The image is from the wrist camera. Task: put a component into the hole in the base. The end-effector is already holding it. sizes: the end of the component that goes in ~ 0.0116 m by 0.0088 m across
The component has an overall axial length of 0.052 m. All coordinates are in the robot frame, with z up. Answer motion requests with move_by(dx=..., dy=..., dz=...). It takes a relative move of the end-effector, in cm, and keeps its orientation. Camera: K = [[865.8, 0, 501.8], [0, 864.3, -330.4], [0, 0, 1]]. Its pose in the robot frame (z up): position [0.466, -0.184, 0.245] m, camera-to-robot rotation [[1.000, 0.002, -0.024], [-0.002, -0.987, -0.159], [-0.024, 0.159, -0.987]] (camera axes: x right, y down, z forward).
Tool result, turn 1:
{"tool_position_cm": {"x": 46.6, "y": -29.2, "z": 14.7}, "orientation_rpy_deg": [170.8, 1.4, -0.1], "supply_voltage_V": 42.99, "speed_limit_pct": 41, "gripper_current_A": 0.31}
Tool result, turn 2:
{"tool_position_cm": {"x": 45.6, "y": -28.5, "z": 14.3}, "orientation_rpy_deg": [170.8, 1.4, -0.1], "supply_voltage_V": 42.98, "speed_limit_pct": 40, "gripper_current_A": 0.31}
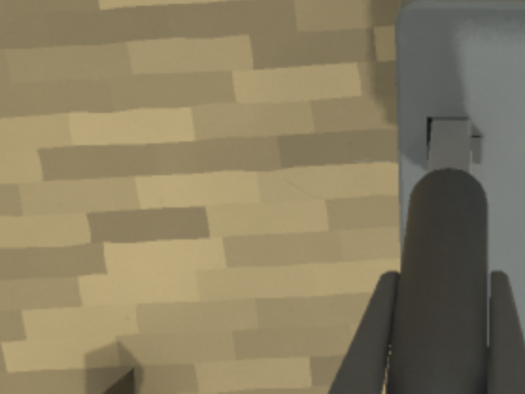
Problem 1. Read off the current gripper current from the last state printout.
0.31 A

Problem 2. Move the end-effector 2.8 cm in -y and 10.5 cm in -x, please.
move_by(dx=-10.5, dy=-2.8, dz=0.0)

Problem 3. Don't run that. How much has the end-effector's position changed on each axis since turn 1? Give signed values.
{"x": -1.0, "y": 0.7, "z": -0.4}

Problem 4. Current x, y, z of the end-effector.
{"x": 45.6, "y": -28.5, "z": 14.3}
